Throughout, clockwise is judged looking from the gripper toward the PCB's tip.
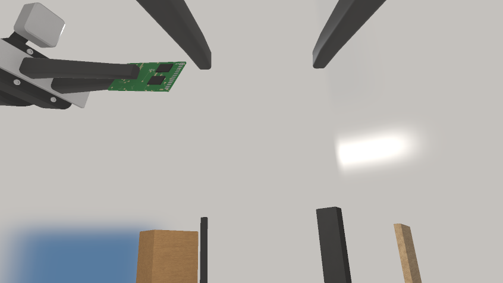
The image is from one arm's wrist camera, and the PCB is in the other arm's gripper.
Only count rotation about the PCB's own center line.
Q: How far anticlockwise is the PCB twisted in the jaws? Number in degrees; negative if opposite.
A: 17.7
